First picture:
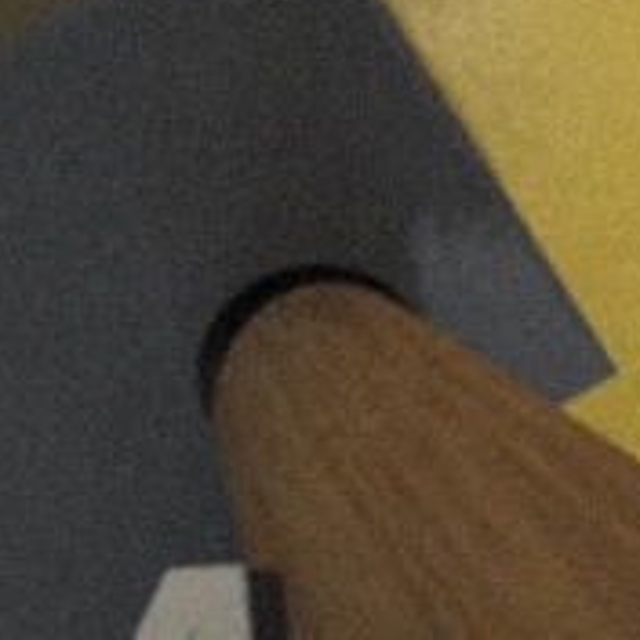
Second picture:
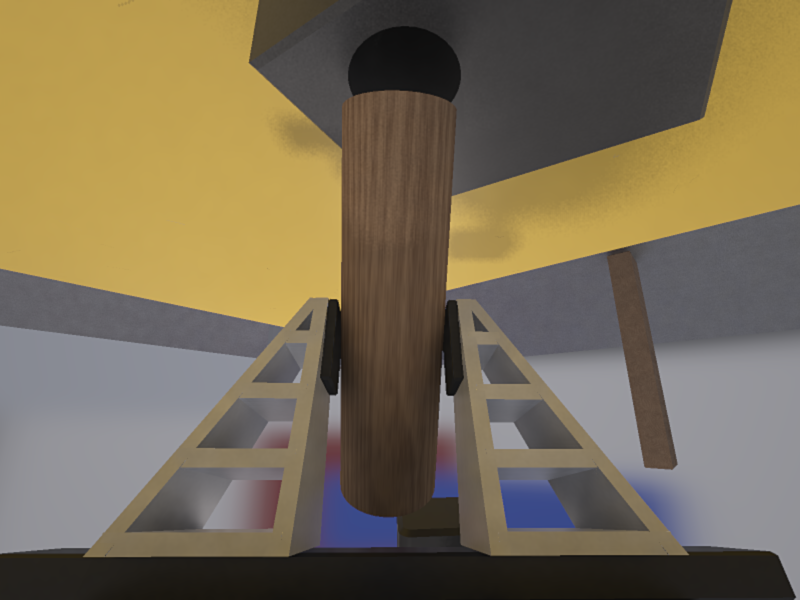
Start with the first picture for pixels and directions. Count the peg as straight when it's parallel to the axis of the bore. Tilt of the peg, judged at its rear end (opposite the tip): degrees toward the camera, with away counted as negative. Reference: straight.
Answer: 27°
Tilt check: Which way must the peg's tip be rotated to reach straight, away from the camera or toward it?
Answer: The tip must be rotated 27° toward the camera.
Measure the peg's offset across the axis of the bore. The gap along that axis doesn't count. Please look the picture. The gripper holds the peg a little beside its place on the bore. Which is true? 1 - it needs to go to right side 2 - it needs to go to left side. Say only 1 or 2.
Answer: 2
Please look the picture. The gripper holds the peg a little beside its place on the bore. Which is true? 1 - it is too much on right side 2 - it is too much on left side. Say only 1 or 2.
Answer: 1
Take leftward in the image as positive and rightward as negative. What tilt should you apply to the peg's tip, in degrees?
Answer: -7°
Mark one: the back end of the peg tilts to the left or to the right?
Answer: right
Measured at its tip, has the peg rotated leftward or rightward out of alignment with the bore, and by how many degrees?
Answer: Leftward, 7°
